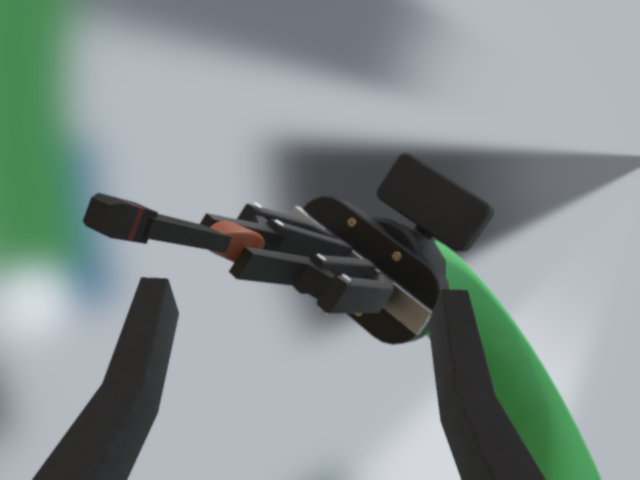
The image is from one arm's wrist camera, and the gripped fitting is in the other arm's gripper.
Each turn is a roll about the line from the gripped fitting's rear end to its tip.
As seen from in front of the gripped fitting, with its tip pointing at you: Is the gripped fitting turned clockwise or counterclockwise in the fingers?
counterclockwise
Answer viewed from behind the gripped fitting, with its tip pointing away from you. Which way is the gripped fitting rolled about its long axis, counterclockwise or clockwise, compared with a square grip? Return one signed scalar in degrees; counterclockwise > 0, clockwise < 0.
-15
